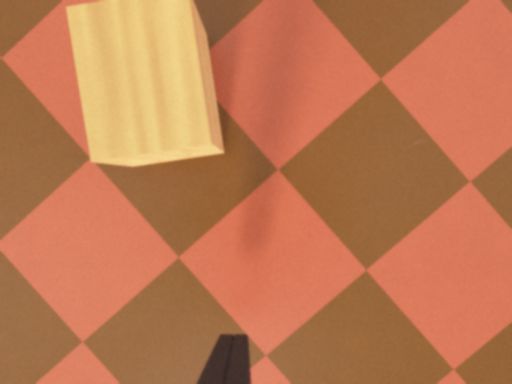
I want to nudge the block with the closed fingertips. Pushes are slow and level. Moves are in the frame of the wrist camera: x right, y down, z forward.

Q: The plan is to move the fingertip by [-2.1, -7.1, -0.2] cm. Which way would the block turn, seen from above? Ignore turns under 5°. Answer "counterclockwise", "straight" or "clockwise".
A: straight

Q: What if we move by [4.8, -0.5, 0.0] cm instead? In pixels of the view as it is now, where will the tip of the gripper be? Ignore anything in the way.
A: [375, 329]

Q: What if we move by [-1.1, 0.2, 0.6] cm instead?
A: [203, 342]
